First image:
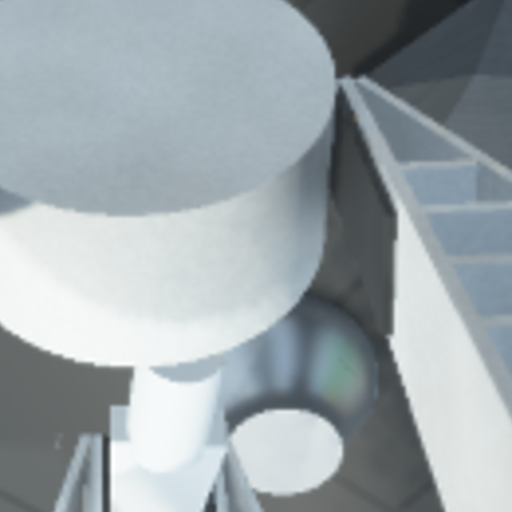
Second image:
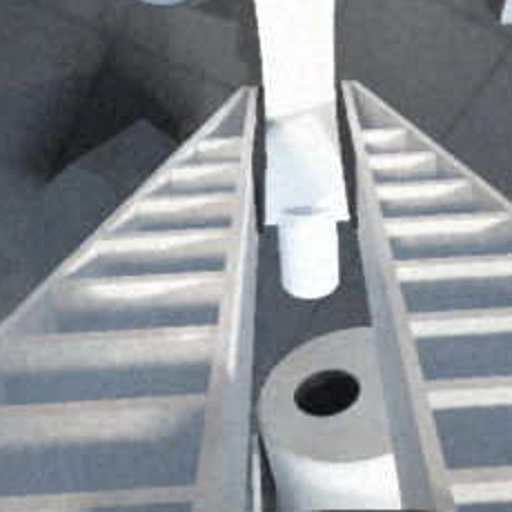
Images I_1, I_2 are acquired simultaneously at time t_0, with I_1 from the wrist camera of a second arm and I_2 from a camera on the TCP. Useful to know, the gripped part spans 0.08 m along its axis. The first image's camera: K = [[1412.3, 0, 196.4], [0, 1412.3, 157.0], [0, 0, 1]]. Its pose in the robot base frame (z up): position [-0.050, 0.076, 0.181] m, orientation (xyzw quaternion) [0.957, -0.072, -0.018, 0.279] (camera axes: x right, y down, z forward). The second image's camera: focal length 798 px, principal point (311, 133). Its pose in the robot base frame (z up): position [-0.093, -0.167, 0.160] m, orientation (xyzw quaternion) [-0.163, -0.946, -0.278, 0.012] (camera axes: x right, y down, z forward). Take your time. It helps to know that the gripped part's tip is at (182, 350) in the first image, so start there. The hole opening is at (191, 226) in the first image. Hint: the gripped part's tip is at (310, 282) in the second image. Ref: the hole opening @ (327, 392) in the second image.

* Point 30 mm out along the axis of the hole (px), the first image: (193, 381)
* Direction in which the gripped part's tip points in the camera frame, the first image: [0.13, -0.75, -0.65]
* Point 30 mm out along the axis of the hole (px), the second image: (302, 281)
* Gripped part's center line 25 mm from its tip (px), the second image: (304, 179)
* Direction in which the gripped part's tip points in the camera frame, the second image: [0.05, 0.92, 0.40]
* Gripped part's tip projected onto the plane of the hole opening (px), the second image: (332, 381)
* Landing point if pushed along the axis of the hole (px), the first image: (179, 208)

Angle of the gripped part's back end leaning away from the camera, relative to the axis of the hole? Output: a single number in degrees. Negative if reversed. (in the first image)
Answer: -1

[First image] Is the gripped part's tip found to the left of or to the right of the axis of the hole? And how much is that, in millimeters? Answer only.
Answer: 1.4 mm left

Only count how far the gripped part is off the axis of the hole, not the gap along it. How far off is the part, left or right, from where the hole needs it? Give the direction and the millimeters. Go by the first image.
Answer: 1.4 mm left

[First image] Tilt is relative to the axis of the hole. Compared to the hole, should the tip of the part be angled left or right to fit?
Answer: Left.

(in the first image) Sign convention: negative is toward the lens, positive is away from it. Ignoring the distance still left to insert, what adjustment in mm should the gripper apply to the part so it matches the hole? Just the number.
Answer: -3.2

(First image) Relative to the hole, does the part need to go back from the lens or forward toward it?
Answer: Forward toward the lens, 3.2 mm.
